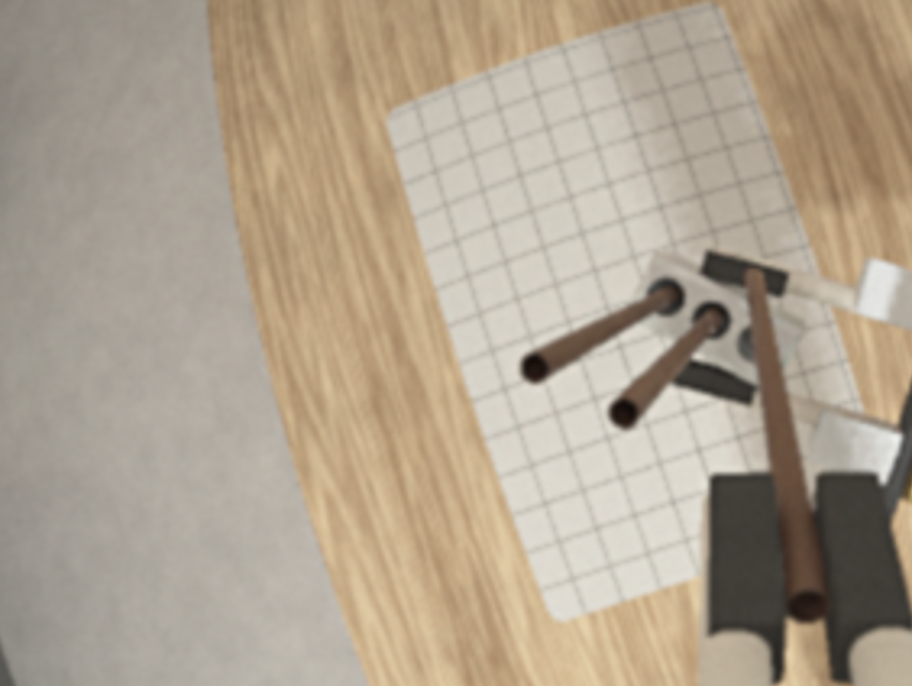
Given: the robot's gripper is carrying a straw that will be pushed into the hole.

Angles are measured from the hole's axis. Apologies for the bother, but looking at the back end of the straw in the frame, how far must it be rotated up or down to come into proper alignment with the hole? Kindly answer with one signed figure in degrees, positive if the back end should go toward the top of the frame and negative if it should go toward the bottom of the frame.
+10°
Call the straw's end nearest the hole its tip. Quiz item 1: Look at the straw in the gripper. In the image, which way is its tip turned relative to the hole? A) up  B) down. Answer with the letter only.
A
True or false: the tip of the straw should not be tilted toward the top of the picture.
True
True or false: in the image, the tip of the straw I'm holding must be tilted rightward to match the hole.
True
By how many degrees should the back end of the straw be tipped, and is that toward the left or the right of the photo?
5°, toward the left.
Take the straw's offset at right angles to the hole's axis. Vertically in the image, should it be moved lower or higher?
Lower
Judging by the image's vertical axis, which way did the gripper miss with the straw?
Up
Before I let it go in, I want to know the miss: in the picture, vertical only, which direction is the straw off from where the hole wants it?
Up
